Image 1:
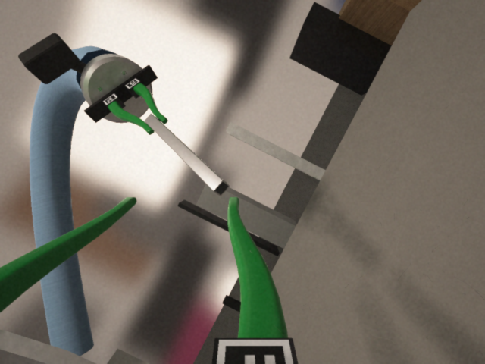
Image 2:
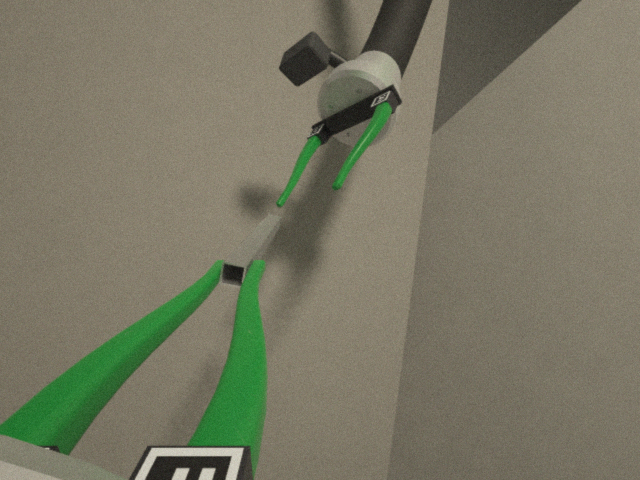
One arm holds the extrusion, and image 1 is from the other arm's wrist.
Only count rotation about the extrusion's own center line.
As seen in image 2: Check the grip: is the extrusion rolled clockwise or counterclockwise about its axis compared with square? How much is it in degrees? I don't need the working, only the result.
Clockwise, 12 degrees
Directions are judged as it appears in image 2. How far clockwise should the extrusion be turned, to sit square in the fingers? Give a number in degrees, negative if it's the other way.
-12
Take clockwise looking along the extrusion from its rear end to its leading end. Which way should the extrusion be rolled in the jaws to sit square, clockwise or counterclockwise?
Counterclockwise
